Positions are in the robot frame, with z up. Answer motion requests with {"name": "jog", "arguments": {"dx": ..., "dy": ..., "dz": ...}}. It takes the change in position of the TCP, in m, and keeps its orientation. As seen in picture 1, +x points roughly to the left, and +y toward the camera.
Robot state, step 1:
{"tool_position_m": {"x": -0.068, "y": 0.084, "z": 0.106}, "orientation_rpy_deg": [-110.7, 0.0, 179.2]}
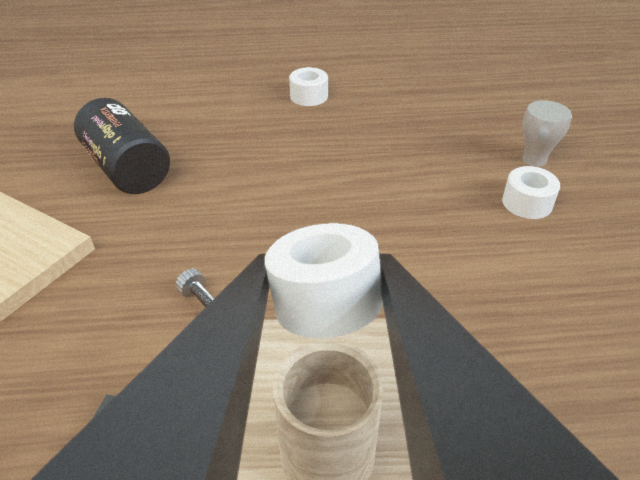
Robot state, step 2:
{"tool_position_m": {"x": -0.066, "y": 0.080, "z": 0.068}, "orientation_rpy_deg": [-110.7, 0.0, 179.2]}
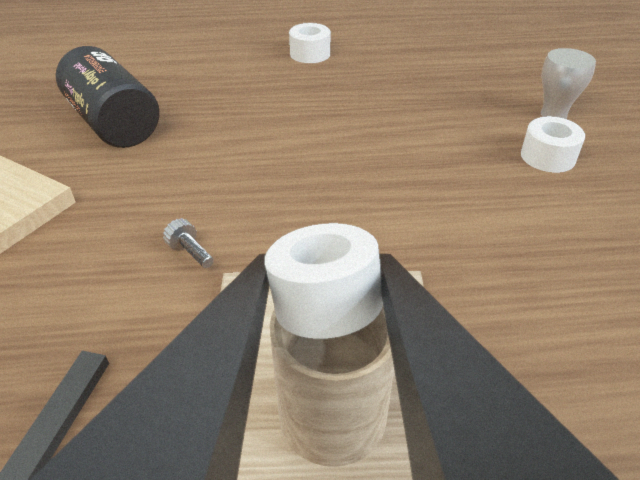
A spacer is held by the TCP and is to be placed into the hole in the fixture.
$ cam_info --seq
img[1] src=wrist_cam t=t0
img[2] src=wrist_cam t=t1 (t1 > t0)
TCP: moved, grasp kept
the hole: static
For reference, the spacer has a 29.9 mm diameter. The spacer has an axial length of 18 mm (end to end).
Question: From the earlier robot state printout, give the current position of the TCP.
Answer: {"x": -0.066, "y": 0.080, "z": 0.068}
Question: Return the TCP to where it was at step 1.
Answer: {"name": "jog", "arguments": {"dx": -0.002, "dy": 0.004, "dz": 0.038}}
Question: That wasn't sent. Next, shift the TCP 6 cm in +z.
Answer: {"name": "jog", "arguments": {"dx": 0.000, "dy": 0.000, "dz": 0.060}}
